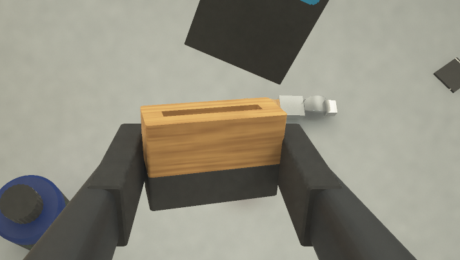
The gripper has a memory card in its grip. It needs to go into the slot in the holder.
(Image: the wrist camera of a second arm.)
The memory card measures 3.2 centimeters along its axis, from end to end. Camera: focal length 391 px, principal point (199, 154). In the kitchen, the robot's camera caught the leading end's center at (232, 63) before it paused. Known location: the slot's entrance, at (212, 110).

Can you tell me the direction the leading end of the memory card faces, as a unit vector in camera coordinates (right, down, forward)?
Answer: [-0.34, 0.70, 0.63]
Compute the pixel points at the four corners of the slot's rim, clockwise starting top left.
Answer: (161, 111), (257, 104), (262, 109), (163, 116)
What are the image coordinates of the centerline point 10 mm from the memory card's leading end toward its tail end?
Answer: (251, 24)
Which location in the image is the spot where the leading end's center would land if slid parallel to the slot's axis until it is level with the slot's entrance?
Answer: (230, 113)
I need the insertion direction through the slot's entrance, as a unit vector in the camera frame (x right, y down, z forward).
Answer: [-0.01, 0.88, 0.47]
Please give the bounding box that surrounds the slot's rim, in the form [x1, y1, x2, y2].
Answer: [161, 104, 262, 116]
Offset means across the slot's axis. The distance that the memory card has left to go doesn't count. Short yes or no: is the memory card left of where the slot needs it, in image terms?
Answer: No
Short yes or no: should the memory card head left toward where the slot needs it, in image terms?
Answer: Yes
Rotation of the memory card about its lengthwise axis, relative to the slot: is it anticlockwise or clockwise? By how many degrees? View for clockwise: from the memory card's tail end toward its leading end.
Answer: Clockwise, 21°
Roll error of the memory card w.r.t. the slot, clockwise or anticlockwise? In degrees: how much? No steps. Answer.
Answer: Clockwise, 21°
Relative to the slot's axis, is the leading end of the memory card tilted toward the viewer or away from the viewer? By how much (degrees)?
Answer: Away, 13°
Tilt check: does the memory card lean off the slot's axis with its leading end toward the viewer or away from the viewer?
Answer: Away
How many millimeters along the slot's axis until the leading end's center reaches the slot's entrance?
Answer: 12.4 mm
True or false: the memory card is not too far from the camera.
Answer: True
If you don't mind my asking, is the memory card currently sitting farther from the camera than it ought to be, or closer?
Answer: closer
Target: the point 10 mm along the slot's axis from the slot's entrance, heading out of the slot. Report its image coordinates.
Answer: (213, 71)
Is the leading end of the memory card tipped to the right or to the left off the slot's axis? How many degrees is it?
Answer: Left, 20°
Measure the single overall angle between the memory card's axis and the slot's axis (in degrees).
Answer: 23°
